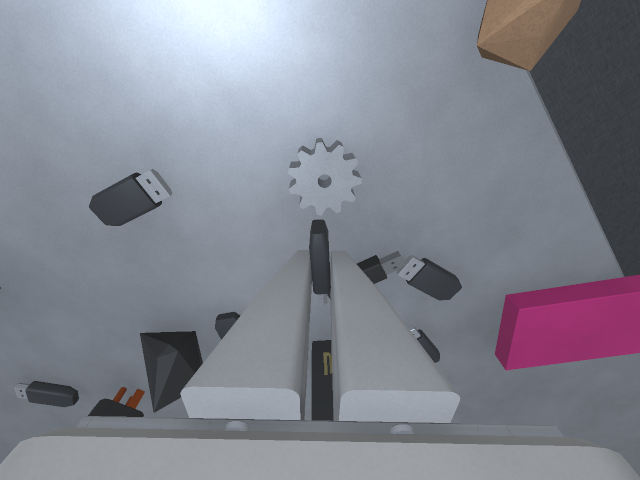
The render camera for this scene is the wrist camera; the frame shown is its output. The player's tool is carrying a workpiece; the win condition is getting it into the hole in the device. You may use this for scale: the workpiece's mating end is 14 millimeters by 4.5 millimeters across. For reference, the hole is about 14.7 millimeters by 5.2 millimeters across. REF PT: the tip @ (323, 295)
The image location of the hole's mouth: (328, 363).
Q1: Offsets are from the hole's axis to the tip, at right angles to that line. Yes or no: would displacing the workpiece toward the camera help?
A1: Yes
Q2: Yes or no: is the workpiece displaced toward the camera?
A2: No
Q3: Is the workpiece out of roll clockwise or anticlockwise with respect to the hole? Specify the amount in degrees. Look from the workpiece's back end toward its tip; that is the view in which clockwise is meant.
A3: Clockwise, 2°
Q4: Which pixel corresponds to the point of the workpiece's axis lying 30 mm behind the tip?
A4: (319, 245)
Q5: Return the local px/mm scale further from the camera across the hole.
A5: 1.5
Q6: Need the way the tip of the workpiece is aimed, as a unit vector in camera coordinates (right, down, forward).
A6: [0.06, 0.85, 0.53]
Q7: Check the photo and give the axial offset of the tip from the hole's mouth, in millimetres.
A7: 48 mm
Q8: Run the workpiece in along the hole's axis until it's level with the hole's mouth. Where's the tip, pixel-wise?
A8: (327, 359)
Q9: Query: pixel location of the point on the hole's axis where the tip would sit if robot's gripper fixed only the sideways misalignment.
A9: (323, 298)
